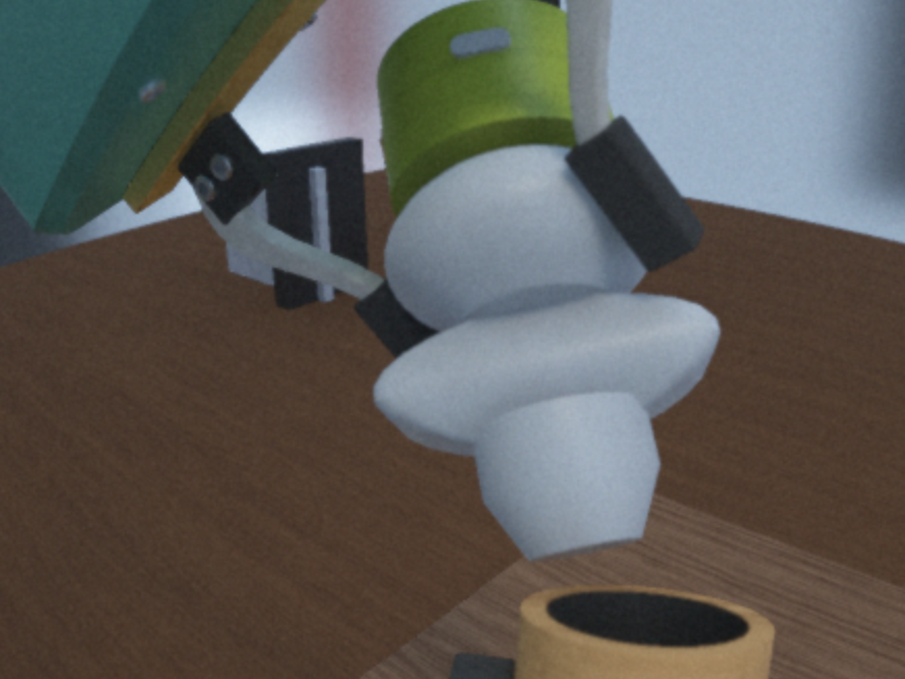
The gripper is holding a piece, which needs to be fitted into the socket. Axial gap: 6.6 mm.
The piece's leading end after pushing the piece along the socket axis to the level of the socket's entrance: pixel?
(582, 588)

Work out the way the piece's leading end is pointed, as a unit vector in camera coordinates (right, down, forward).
[0.20, 0.94, -0.27]

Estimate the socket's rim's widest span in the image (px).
205

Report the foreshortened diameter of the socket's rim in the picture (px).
54

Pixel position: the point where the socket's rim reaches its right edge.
(749, 623)

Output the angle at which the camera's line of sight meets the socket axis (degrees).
75

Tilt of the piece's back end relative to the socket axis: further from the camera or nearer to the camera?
further

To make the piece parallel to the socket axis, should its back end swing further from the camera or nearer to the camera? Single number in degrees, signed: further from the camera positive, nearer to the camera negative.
-14

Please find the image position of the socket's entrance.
(647, 616)

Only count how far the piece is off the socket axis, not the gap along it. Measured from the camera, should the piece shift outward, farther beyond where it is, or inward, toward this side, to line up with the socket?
Inward

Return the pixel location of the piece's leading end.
(585, 550)

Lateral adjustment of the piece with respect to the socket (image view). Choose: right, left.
Right

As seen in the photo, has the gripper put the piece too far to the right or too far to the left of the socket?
It has put it too far to the left.

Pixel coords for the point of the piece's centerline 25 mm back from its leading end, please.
(555, 405)

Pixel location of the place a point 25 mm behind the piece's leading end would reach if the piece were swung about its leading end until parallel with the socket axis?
(599, 397)

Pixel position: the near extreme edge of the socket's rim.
(649, 646)

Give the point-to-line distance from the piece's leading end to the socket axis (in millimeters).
17.0
